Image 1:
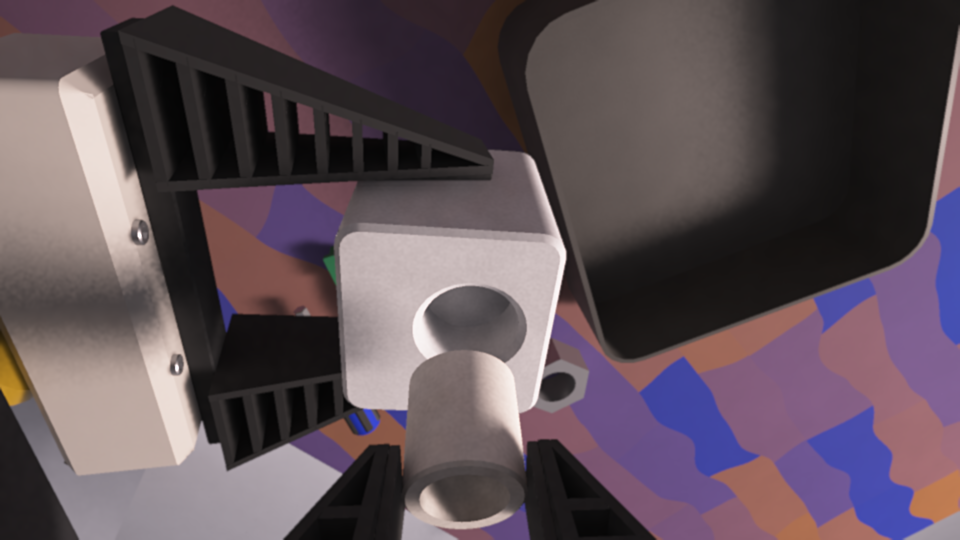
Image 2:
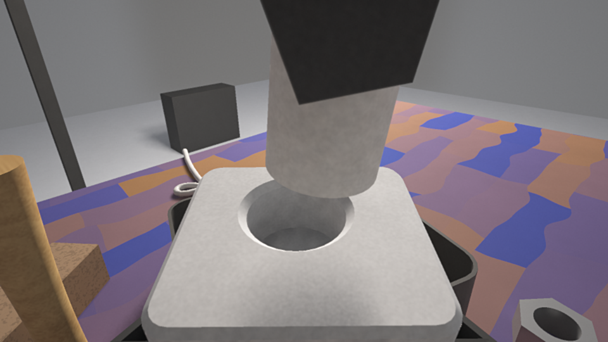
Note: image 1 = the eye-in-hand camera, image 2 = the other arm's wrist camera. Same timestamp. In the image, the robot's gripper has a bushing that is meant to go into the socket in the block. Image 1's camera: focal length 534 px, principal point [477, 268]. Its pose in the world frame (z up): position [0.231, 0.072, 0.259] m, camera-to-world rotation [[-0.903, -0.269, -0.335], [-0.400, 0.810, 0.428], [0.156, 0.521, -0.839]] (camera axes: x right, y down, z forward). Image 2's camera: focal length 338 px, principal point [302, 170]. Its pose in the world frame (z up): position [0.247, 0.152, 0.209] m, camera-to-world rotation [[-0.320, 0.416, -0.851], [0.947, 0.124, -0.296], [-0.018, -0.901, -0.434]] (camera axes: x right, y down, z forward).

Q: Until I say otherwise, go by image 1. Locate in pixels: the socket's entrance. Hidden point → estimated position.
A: [470, 330]
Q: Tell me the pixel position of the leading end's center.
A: [461, 386]
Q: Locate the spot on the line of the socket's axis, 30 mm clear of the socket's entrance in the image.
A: [474, 447]
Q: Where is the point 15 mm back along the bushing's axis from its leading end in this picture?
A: [463, 454]
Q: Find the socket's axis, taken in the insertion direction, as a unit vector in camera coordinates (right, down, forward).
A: [-0.03, -0.53, 0.85]
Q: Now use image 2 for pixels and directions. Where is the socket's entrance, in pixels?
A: [296, 208]
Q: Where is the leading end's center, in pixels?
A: [321, 164]
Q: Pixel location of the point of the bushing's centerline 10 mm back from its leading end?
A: [328, 114]
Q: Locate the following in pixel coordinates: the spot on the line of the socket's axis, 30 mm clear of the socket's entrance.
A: [293, 60]
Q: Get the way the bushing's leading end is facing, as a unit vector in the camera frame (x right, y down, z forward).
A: [-0.10, 0.85, 0.52]
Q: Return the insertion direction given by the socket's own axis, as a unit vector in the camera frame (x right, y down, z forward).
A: [0.00, 0.84, 0.54]
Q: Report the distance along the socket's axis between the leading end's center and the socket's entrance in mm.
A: 11.5 mm
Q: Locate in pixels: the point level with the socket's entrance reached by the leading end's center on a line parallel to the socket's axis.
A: [319, 213]
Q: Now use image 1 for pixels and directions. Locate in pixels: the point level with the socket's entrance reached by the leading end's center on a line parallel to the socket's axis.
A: [461, 347]
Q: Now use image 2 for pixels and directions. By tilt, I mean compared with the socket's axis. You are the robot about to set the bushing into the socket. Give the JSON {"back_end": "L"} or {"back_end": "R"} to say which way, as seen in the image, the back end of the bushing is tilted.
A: {"back_end": "R"}
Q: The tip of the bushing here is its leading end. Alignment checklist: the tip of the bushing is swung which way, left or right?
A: left
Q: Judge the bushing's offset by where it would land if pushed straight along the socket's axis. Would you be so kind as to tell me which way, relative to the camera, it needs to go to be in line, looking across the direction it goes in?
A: Away from the camera
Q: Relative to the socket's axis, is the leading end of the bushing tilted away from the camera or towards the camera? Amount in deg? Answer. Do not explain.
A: Towards, 1 degree
